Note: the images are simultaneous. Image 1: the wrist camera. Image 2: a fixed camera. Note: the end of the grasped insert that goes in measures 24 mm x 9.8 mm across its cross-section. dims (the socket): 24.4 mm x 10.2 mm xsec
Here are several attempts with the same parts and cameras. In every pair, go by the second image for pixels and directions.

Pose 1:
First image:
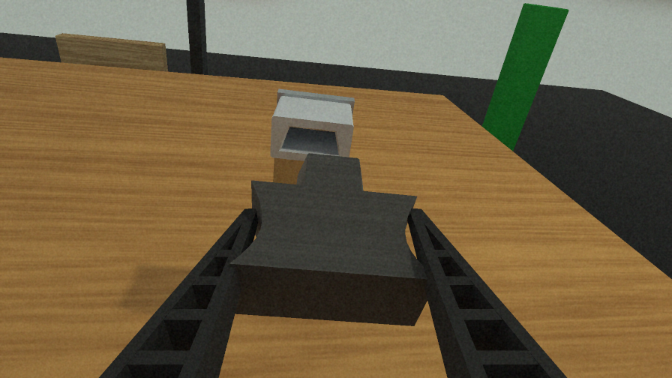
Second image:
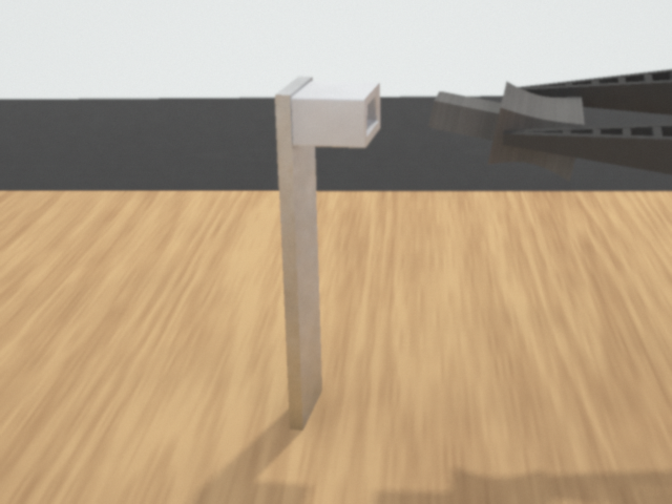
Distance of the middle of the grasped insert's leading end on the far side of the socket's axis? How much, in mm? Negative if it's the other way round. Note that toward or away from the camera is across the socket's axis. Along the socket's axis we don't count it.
+8.1
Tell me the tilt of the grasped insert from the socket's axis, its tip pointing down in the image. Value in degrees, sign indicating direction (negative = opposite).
-10
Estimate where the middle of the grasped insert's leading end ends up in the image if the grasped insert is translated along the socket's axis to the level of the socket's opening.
(376, 106)

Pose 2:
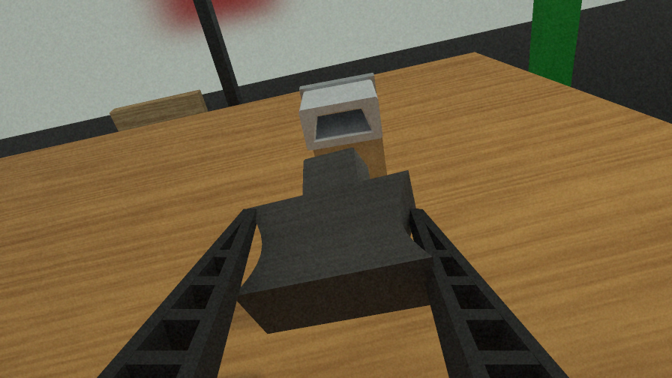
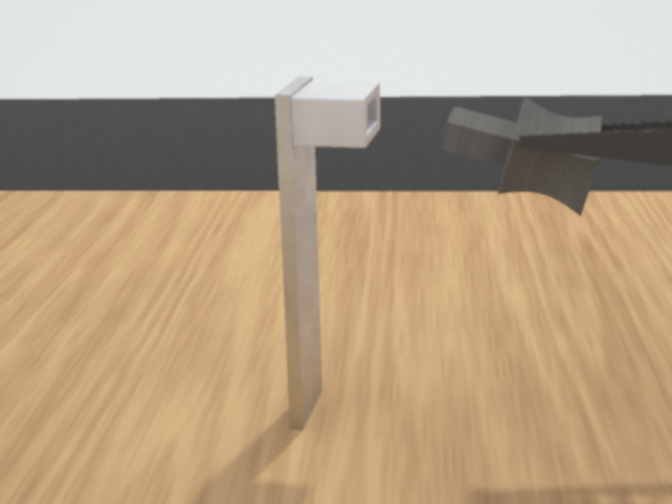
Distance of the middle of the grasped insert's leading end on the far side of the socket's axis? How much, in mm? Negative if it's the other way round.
-3.6
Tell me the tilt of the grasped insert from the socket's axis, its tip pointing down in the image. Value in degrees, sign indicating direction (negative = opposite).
-13
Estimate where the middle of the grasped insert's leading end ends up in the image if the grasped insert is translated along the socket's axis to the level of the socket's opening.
(370, 124)
